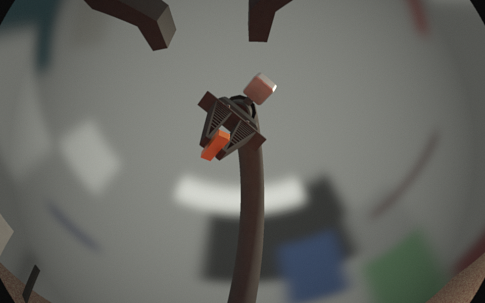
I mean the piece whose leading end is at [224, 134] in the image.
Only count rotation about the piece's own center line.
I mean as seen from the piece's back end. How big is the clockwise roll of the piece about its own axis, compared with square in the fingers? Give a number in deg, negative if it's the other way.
21
